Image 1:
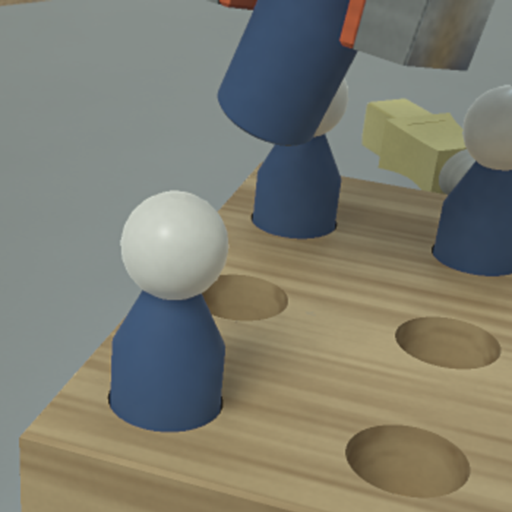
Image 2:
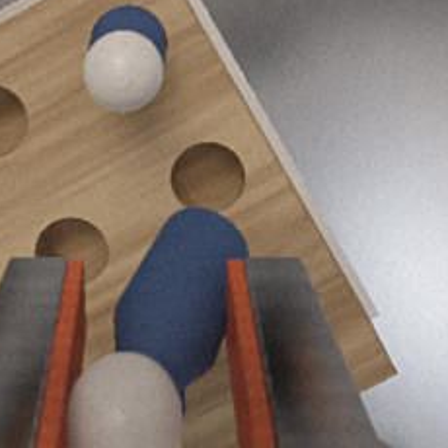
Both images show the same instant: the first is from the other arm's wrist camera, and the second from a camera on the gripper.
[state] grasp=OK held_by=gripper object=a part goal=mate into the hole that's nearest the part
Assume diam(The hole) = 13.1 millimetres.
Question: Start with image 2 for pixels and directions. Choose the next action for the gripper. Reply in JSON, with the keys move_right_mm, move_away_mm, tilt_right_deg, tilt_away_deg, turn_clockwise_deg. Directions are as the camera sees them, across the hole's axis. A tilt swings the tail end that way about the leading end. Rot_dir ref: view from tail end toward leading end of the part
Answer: {"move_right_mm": 2.2, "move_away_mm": 1.5, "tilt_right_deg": 21, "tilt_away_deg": -3, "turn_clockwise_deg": 0}
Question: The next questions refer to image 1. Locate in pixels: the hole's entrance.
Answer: (239, 296)
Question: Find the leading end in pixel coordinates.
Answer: (264, 115)
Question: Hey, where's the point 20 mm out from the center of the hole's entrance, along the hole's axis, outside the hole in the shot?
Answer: (252, 152)
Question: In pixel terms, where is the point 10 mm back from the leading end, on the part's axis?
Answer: (300, 41)
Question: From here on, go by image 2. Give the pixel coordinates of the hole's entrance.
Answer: (207, 178)
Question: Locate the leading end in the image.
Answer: (204, 247)
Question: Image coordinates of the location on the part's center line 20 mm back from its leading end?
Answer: (154, 354)
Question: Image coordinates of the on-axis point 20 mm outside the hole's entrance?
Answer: (218, 235)
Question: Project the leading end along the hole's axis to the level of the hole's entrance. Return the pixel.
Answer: (193, 172)
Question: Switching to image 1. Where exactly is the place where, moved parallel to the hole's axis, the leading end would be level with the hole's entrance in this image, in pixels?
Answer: (245, 306)
